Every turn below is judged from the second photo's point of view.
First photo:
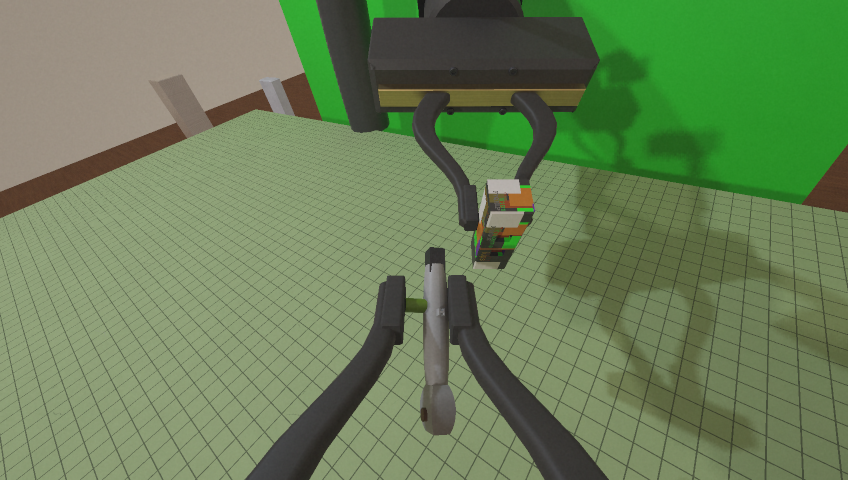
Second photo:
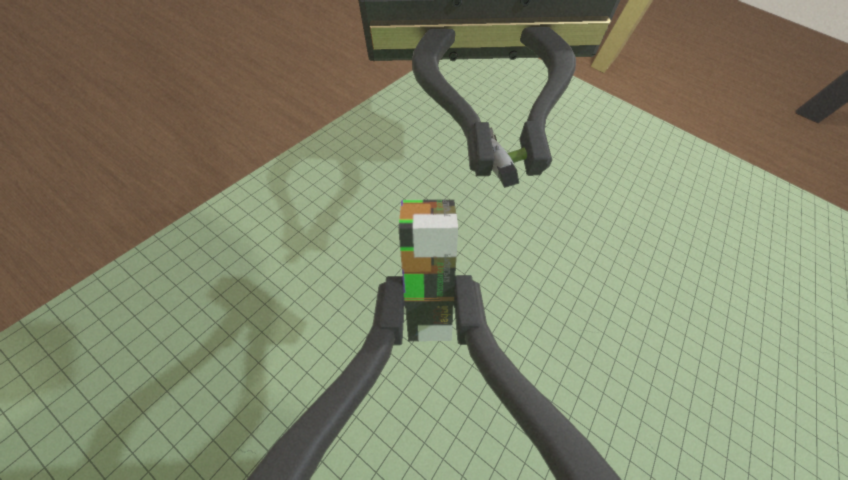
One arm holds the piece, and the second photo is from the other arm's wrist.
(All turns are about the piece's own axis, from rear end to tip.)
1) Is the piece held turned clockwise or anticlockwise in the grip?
Anticlockwise
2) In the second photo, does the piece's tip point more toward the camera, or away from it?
Toward
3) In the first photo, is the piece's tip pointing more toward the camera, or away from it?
Away
